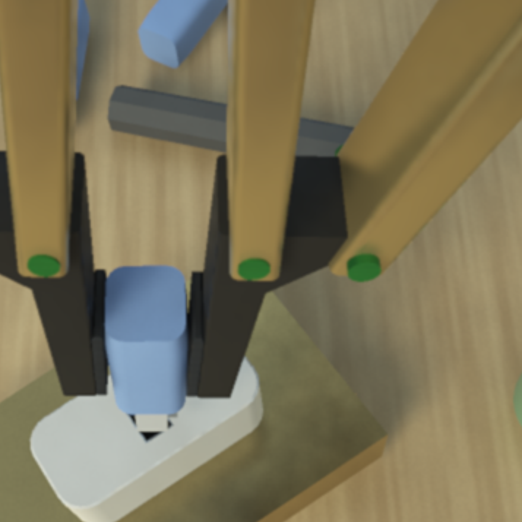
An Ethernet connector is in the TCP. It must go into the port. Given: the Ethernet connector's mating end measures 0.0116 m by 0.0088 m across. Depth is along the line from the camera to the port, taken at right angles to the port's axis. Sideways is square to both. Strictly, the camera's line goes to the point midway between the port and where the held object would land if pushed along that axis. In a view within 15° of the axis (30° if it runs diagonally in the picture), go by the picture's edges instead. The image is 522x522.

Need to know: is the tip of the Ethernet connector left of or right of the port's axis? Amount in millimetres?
2.0 mm right
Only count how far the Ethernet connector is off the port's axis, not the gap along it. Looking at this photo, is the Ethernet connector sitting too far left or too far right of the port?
It's sitting too far right.
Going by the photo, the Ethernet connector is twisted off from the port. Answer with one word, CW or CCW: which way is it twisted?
CW
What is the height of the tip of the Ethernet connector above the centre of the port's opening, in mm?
9.5
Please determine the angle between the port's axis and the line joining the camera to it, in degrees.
22
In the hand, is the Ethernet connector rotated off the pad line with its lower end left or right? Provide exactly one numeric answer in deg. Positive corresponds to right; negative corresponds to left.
2
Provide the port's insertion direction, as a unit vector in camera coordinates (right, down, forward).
[0.17, 0.34, 0.92]
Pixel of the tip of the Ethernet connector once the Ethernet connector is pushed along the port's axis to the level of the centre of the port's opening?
(159, 421)
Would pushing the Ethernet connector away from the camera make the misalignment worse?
No
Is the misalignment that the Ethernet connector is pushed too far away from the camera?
No
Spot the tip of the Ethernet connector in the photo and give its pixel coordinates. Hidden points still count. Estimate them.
(152, 407)
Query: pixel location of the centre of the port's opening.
(145, 413)
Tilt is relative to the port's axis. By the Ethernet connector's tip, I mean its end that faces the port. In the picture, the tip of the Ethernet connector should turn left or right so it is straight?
right
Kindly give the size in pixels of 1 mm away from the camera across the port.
4.0
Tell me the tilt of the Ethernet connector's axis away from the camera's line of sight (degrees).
21
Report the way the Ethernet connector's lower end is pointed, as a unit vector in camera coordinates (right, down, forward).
[0.03, 0.36, 0.93]
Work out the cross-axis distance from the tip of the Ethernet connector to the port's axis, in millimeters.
3.9
